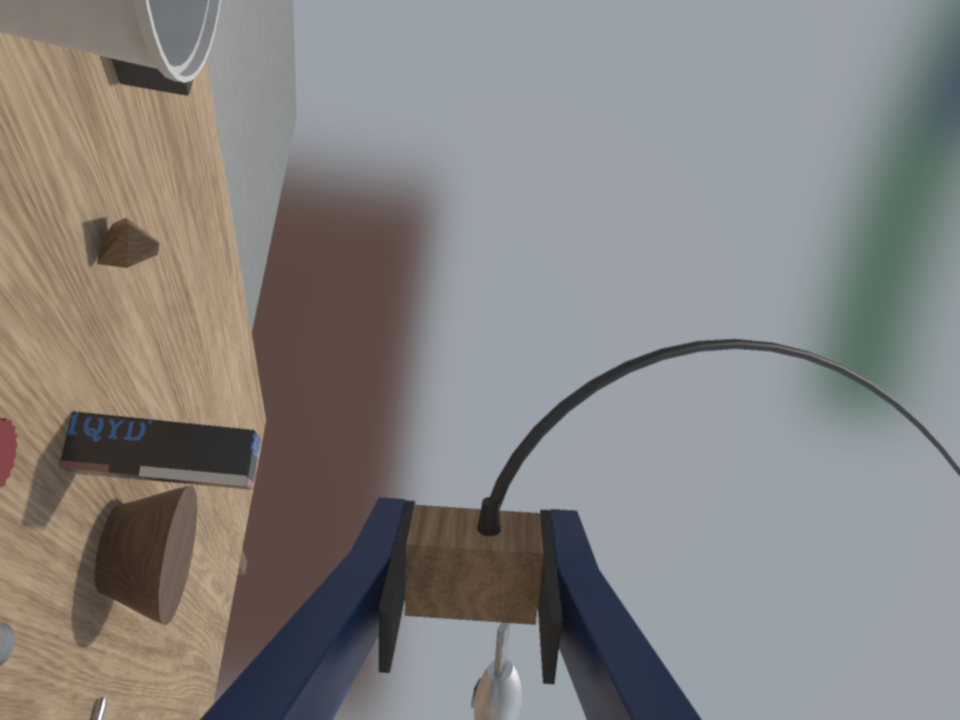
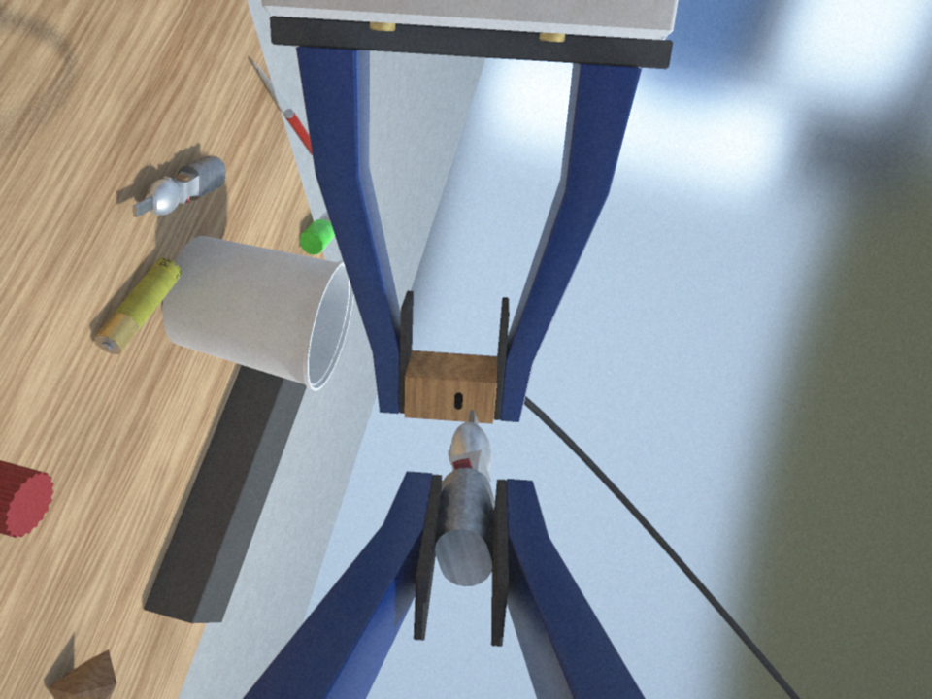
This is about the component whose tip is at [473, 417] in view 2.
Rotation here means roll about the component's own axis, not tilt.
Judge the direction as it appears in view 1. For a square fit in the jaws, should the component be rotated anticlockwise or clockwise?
Anticlockwise

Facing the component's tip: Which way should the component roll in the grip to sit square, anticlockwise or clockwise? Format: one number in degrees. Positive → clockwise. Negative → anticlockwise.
-19.0

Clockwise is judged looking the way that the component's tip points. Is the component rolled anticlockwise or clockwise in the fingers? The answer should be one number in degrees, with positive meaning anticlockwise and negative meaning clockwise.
19.0

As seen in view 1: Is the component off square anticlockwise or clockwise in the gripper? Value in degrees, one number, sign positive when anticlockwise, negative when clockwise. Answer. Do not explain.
-19.0
